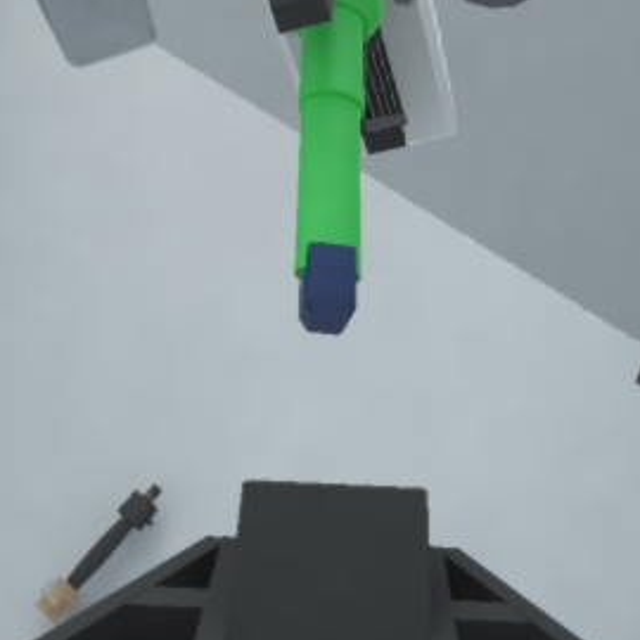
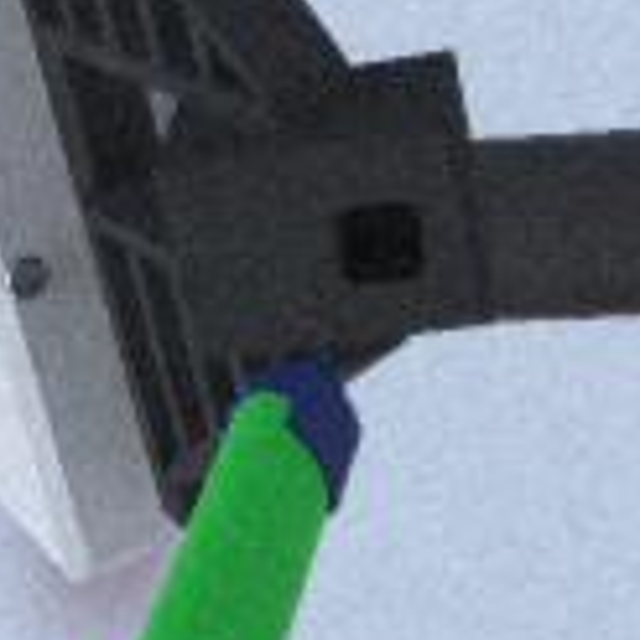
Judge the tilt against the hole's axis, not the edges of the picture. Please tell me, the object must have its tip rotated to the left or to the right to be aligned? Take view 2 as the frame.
To the left.

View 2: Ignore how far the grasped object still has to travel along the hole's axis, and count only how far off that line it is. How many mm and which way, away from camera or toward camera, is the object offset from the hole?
1.1 mm toward the camera.

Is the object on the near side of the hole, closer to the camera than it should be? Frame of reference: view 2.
Yes

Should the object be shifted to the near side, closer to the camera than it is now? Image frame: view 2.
No

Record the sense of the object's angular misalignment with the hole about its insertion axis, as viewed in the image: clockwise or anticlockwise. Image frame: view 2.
anticlockwise

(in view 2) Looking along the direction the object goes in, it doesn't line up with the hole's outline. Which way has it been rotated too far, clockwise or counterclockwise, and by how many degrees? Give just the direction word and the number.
counterclockwise 13

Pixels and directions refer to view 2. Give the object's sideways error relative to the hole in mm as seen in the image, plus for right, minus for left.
-3.8 mm

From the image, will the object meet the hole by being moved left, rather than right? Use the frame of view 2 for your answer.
No

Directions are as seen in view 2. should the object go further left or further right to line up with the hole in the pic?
further right

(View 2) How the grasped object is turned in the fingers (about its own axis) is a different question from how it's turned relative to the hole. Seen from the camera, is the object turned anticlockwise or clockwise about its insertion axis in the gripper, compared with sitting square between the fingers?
Anticlockwise

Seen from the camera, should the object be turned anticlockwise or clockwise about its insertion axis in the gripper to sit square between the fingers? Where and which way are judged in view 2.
Clockwise

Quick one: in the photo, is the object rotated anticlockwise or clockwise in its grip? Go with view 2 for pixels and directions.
It's rotated anticlockwise in its grip.
